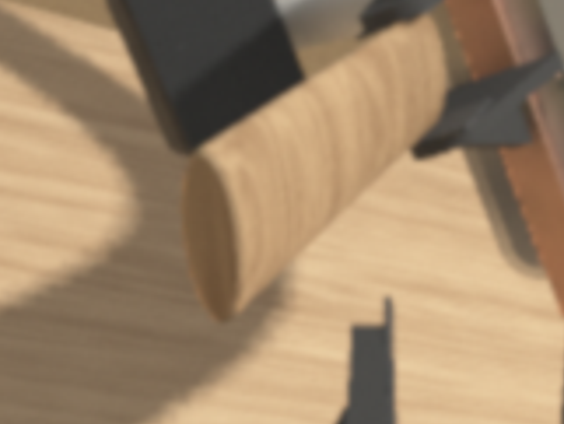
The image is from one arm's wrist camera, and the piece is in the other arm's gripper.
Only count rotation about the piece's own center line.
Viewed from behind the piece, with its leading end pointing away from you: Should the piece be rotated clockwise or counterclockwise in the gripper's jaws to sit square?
clockwise
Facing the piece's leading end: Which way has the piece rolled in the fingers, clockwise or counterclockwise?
clockwise
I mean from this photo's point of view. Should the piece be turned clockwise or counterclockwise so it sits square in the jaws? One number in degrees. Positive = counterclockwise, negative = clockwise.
16
